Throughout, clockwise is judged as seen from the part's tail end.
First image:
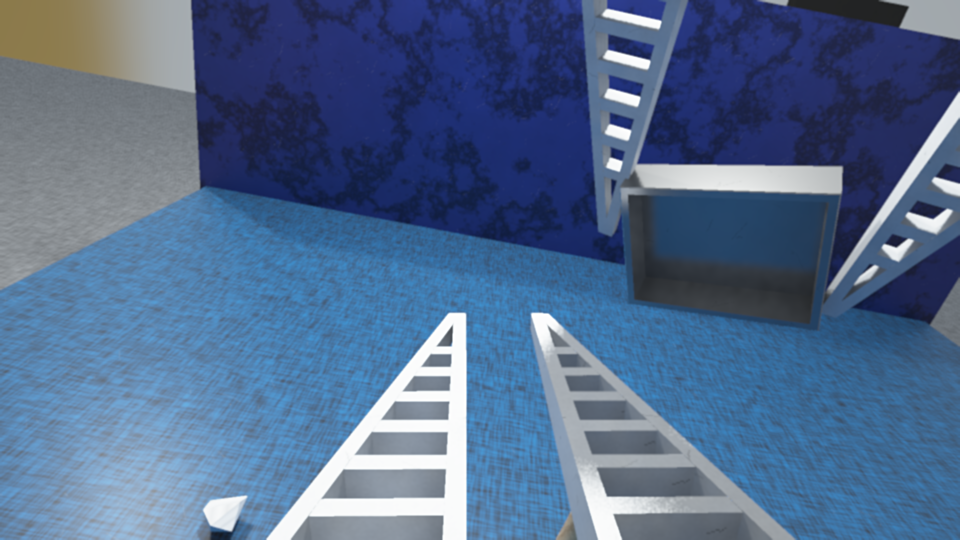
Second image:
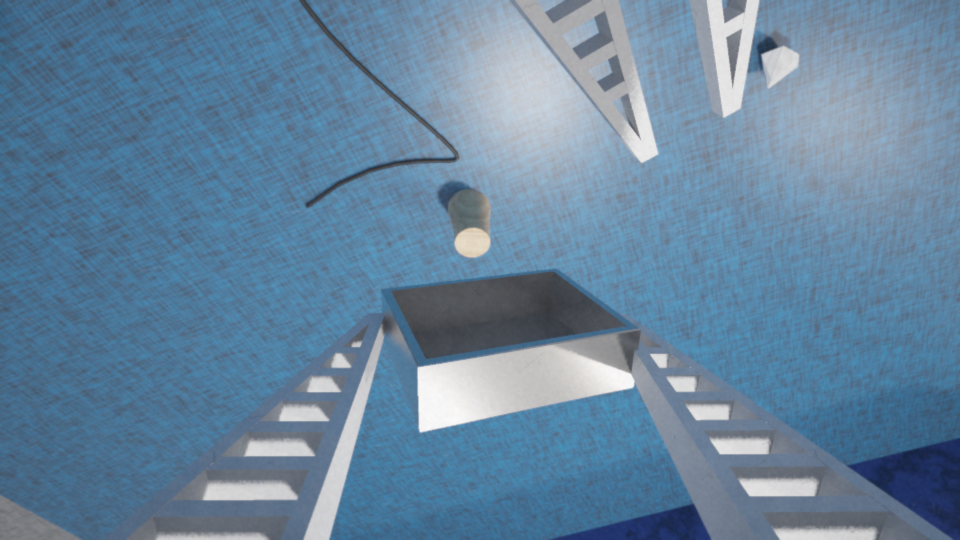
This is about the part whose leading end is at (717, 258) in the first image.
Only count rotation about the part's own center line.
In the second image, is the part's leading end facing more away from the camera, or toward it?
toward
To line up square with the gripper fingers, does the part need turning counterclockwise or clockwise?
counterclockwise
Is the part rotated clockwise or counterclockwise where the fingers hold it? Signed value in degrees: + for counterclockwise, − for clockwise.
-18
